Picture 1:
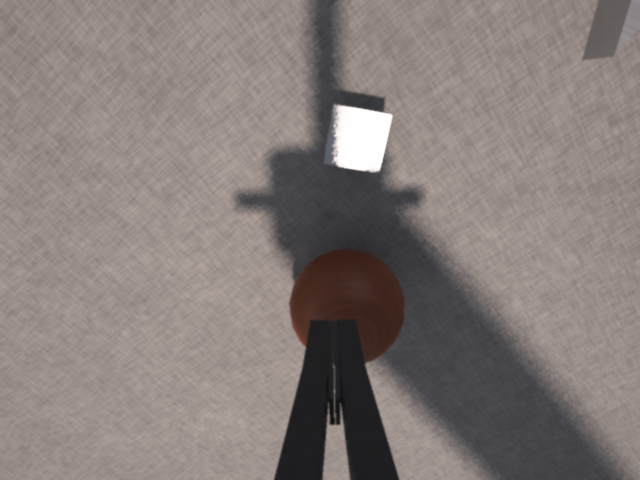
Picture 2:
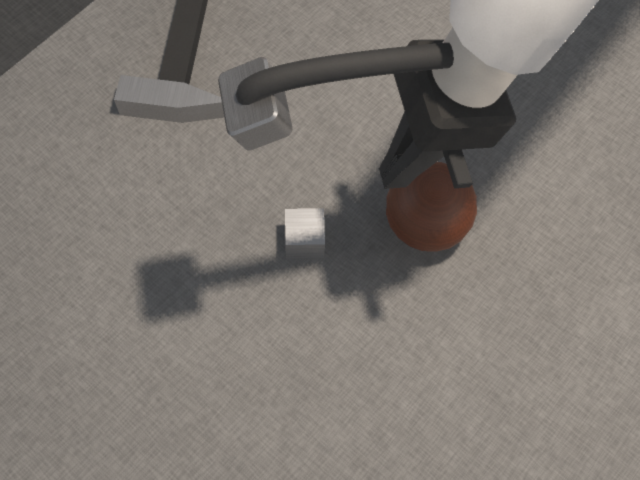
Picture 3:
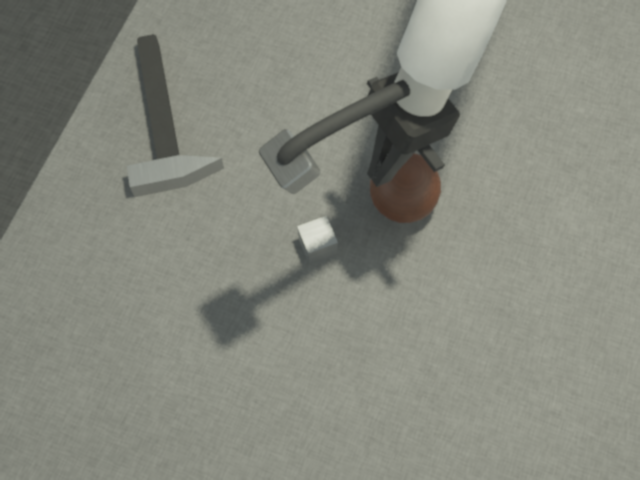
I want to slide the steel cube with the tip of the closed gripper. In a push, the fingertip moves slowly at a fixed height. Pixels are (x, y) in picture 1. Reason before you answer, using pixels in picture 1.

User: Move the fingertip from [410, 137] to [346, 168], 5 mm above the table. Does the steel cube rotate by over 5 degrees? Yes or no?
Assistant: Center of mass: [355, 136]
Looking along the push, its line passes 17 mm left of the center of mass.
Pushing on the left turns it clockwise.
Answer: Yes
